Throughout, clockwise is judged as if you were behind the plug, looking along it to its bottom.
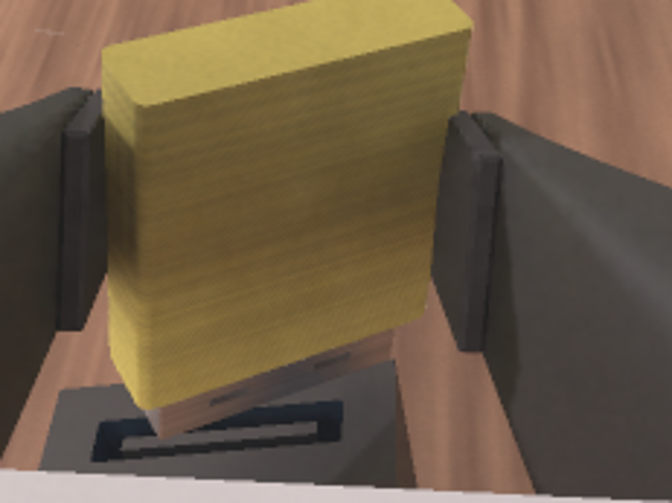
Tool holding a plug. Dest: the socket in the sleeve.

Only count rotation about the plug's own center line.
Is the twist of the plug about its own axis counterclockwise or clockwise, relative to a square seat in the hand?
Counterclockwise
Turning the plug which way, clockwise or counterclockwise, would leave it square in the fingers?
Clockwise
